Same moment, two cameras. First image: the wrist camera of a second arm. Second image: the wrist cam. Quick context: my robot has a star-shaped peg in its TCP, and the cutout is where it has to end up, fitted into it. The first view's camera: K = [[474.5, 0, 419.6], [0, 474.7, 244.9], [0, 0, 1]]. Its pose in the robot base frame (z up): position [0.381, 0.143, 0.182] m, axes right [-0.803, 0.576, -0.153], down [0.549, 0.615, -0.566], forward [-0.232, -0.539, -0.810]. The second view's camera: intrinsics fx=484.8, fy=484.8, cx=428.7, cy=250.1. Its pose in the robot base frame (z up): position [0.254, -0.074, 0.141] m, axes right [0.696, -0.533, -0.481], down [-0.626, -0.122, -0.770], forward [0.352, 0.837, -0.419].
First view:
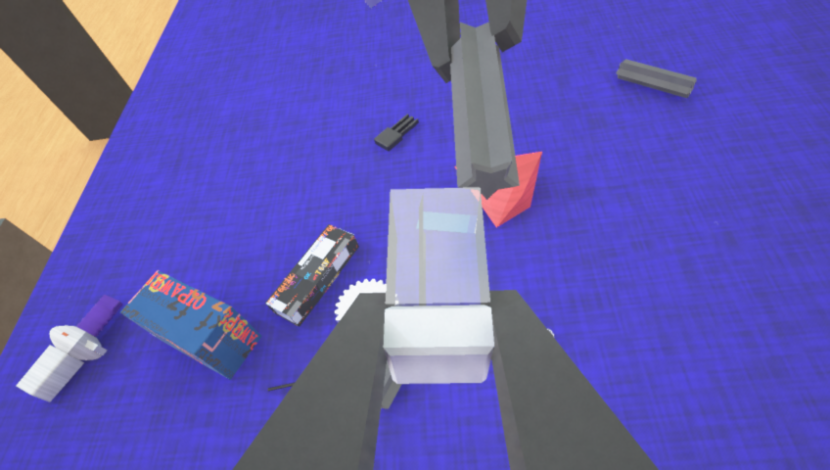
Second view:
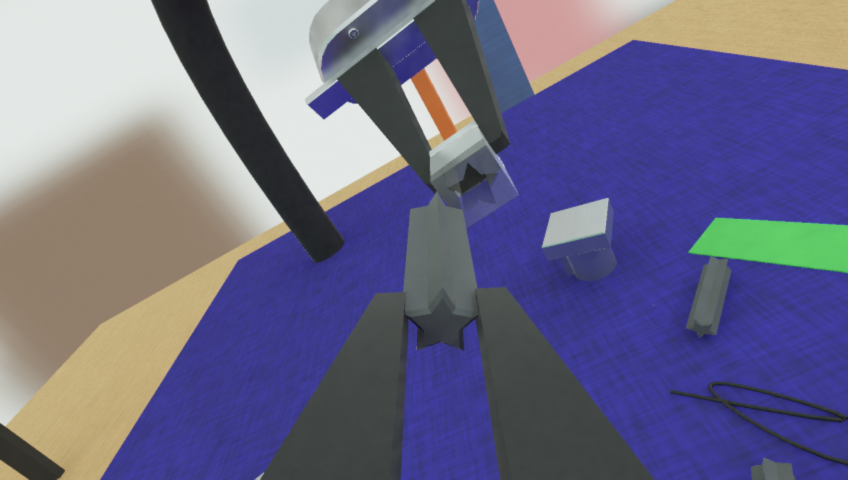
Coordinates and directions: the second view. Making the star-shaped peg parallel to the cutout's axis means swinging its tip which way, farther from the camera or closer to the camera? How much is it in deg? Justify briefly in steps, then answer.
Tip at (436, 216)
50 mm back along its center line: (439, 286)
If it were straight, that would be at (440, 288)
The difference has a component of 1.6 px closer to the camera
At about 3.31 px/mm, that's 1.6 / 3.31 = 0.5 mm
Its back end leans asin(0.5 / 50) = 1° that way, so its tip points farther from the camera
So: 1° closer

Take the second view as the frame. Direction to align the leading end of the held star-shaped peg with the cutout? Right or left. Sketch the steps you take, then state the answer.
Tip at (436, 216), cutout at (475, 188)
Gap along the axis ≈ 9.0 mm
Pushed straight in, it lands at (435, 207)
Its miss has a component of 41.8 px left
Scale that way ≈ 2.73 px/mm
Offset = 41.8 / 2.73 = 15.3 mm
So: Right

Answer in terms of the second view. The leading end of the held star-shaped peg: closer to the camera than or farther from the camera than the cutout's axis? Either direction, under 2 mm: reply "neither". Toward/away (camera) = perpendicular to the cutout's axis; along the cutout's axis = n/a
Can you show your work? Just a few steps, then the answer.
The second view: tip at (436, 216), cutout at (475, 188)
The first view: tip at (489, 182), cutout at (435, 214)
Let g be the gap along the axis, d the offset away from the second view's camera, and s the offset to the right in the second view
s ≈ -15.3 mm
In the second view it looks 5.4 mm out along the axis: 0.34 g + 0.93 d + 0.12 s = 5.4
In the first view it looks 8.7 mm out along the axis: 0.8 g - 0.54 d - 0.26 s = 8.7
Solving: g = 8.9 mm, d = 4.5 mm
So: Farther

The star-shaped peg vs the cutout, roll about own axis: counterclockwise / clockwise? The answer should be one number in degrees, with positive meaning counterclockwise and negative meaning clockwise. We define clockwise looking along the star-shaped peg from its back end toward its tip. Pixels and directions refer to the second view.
-18
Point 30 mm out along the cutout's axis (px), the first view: (434, 138)
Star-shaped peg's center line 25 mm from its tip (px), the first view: (483, 121)
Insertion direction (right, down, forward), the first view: [0.00, 0.84, -0.55]
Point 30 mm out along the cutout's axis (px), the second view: (484, 220)
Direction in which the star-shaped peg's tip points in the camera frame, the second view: [0.00, -0.43, 0.90]
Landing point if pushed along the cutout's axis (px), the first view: (492, 207)

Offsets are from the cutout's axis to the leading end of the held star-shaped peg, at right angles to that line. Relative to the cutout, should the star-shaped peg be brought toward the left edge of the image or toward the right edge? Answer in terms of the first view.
It should be brought toward the left edge.

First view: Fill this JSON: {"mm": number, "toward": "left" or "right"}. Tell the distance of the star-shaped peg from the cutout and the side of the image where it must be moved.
{"mm": 15.9, "toward": "left"}
